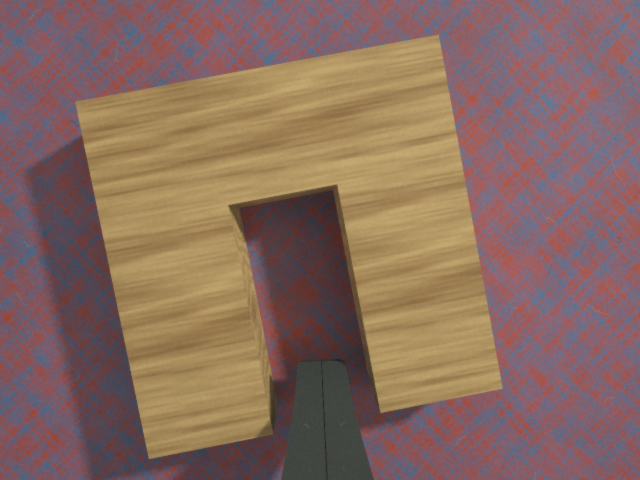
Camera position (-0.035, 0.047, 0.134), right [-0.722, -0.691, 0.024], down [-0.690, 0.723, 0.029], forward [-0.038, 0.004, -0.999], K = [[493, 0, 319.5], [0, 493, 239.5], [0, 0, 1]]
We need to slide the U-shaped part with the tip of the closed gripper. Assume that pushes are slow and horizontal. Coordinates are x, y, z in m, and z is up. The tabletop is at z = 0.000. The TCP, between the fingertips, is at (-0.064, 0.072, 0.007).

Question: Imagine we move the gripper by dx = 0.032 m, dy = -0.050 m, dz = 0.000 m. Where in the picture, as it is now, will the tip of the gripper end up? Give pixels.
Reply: (365, 144)

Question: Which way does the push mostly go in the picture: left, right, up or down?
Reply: up

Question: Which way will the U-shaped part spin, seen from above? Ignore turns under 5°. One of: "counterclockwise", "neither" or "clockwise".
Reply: counterclockwise
